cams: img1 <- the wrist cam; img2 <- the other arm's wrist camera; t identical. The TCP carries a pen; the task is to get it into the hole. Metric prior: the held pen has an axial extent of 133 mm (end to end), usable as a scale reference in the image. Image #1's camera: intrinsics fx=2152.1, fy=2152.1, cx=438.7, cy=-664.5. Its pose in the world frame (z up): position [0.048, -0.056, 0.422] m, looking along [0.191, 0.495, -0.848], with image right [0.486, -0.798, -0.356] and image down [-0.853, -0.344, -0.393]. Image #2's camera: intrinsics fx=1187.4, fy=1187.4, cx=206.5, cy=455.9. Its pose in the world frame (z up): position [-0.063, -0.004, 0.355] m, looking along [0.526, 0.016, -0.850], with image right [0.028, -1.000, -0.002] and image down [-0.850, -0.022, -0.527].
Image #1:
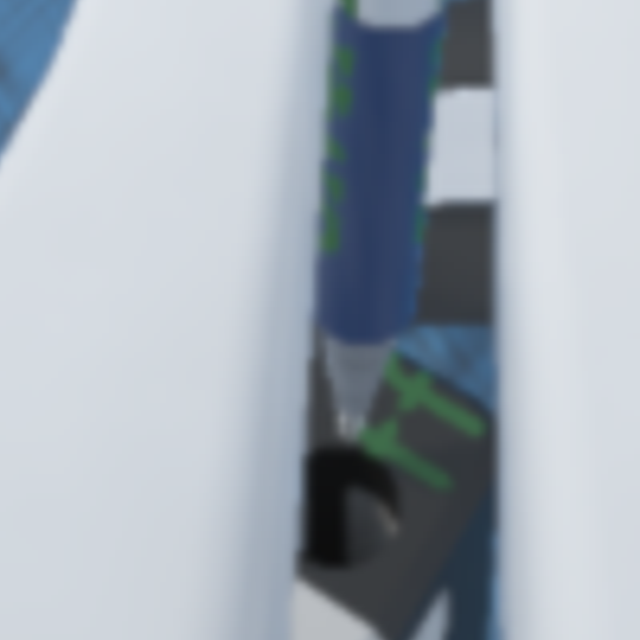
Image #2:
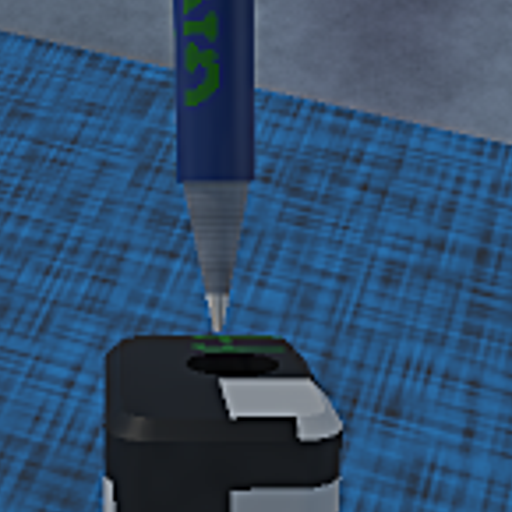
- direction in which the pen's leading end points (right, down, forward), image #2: [0.02, 0.98, 0.21]
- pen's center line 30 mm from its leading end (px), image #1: (376, 125)
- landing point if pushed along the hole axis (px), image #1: (349, 457)
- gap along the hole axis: 2.4 mm
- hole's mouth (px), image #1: (337, 505)

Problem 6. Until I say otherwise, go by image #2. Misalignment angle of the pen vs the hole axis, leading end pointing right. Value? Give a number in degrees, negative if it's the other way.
1.9
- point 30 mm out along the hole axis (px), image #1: (338, 242)
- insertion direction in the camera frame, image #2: [-0.02, 0.94, 0.33]
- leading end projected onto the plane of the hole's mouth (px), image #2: (217, 355)
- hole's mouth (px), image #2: (232, 363)

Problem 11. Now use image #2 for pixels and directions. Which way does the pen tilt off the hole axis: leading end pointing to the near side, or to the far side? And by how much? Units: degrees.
near side, 7.2°

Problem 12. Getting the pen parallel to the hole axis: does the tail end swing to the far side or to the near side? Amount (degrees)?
near side, 7.2°
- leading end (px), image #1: (349, 438)
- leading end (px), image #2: (218, 330)
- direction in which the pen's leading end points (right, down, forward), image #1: [-0.08, 0.90, 0.43]

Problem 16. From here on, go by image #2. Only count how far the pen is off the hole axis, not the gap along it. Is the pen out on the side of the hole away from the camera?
Yes

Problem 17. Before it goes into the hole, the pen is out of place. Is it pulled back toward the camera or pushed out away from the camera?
Pushed out
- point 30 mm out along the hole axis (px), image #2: (240, 25)
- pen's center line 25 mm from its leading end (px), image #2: (214, 58)

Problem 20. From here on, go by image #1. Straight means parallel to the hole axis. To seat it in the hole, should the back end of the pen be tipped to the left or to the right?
left

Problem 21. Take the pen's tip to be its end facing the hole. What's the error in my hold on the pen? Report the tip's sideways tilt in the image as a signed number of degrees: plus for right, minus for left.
-3.0°

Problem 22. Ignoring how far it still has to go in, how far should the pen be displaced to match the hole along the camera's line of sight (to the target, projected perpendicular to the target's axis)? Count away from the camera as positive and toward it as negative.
-3.4 mm
